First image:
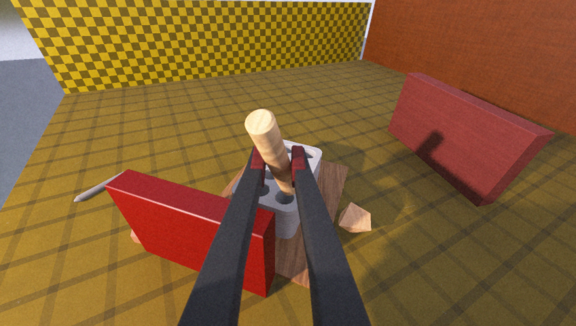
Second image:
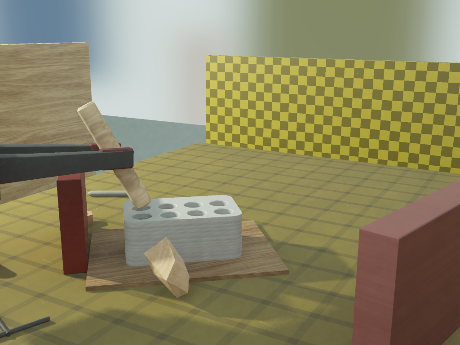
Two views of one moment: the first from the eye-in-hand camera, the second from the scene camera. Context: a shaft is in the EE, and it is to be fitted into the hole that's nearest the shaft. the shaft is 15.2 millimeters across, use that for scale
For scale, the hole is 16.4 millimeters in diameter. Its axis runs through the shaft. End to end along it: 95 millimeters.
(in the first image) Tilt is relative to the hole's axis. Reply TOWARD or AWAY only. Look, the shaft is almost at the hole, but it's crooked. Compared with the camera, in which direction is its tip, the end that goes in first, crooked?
AWAY
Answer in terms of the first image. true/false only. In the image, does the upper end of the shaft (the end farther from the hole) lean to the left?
true
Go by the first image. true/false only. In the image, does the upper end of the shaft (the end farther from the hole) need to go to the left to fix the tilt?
false
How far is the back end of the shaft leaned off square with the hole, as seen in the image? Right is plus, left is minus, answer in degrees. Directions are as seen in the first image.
-11°
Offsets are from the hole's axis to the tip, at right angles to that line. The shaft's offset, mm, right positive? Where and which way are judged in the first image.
4.2 mm
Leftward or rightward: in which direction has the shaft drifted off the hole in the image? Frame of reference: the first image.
Rightward
